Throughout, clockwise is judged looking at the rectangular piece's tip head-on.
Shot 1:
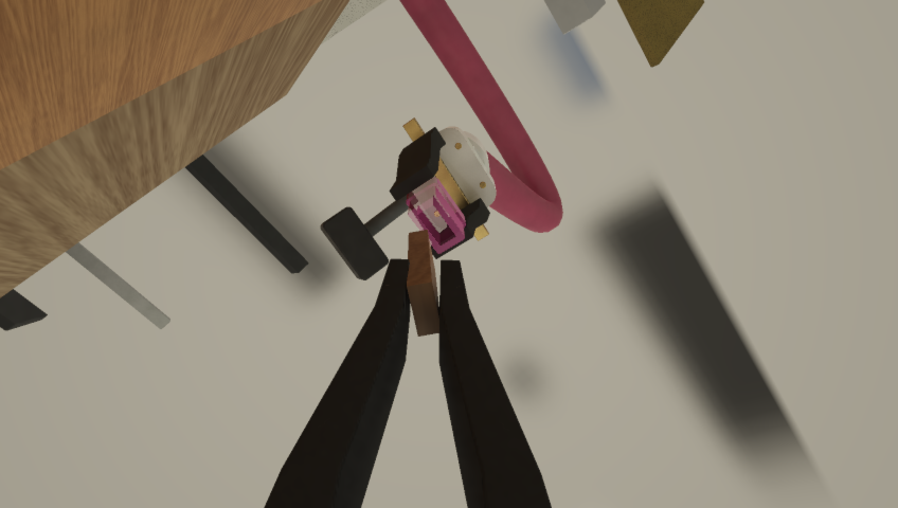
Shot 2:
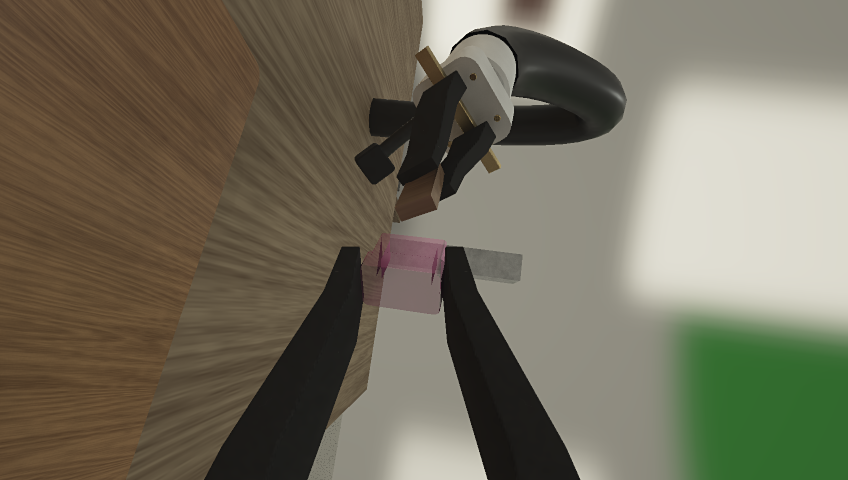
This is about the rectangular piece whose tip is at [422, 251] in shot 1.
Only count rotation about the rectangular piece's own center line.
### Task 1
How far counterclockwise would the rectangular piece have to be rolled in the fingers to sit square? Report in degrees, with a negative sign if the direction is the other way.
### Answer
10.9
